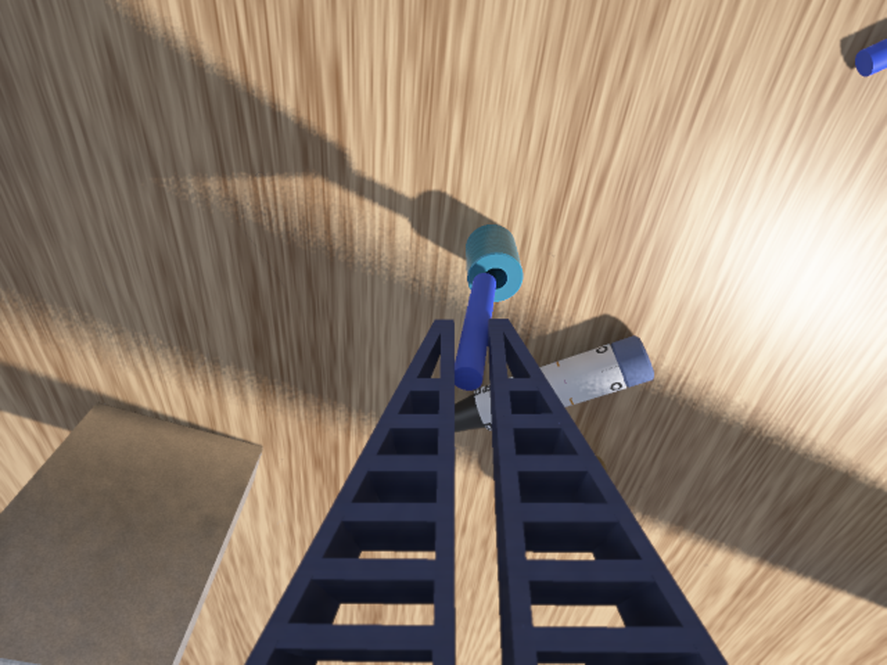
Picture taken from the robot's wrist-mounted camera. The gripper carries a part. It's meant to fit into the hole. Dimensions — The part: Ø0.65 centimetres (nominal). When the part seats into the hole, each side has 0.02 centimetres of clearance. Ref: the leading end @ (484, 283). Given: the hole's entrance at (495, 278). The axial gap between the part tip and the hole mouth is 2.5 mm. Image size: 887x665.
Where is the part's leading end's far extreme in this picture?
(485, 293)
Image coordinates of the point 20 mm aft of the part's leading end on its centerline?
(477, 323)
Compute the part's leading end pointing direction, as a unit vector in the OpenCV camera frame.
[0.16, -0.57, 0.80]
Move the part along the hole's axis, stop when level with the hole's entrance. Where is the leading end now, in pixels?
(483, 279)
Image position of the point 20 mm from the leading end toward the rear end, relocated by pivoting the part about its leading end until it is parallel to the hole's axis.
(488, 323)
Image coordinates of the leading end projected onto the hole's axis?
(495, 282)
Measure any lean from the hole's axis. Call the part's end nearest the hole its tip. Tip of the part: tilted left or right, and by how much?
Right by 8°
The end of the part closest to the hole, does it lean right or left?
It leans right.
